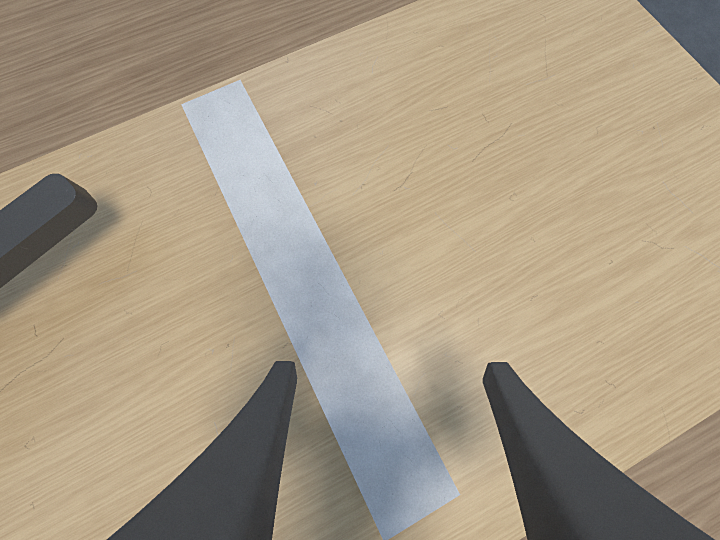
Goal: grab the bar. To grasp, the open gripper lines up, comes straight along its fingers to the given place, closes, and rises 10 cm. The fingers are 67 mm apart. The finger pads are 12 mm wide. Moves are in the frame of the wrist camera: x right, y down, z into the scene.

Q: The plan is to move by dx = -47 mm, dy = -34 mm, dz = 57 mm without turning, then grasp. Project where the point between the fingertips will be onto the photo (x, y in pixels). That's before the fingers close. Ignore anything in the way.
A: (291, 272)

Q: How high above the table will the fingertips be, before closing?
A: 21 mm

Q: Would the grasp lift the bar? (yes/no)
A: no

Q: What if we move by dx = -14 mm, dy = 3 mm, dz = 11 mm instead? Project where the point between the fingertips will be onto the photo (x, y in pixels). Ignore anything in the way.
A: (352, 369)

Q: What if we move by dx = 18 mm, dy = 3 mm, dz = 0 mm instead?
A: (441, 378)

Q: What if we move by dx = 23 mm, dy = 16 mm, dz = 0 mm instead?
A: (454, 415)

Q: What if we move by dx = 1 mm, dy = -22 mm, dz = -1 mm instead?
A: (392, 309)

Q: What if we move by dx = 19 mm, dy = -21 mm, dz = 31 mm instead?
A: (426, 303)

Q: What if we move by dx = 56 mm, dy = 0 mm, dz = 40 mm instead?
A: (499, 345)

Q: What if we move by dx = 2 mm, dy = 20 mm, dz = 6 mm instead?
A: (395, 420)
